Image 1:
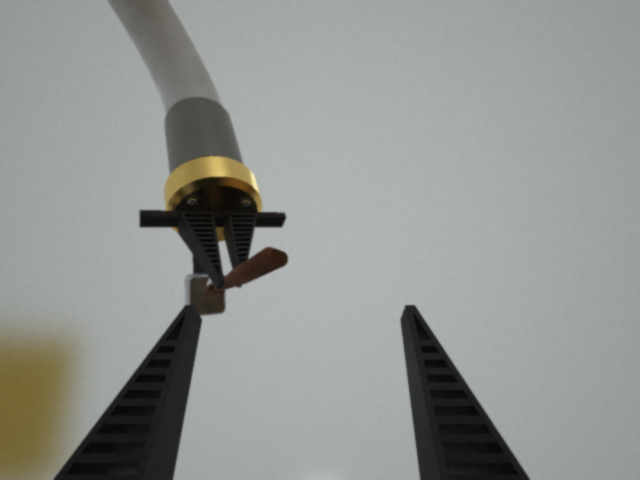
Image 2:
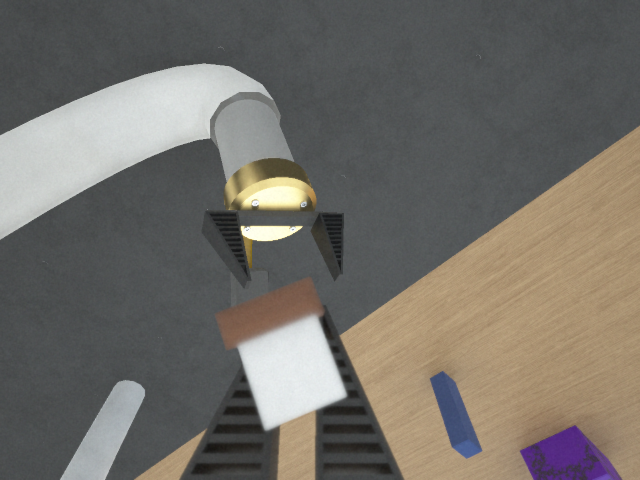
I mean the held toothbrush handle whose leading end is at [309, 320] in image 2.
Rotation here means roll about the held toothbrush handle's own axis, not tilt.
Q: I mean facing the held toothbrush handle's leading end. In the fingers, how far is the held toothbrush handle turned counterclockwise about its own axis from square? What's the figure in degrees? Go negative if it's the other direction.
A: -21
